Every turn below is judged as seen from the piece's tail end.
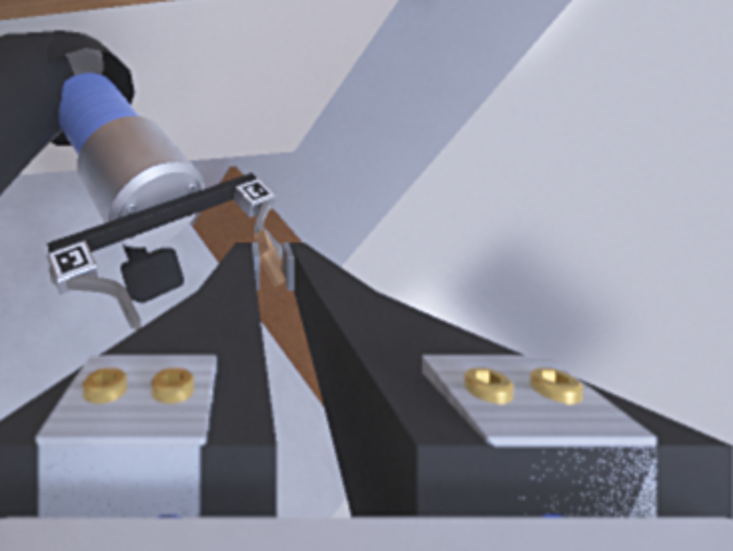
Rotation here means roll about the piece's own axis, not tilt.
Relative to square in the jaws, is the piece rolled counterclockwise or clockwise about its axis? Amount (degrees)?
Counterclockwise, 30°
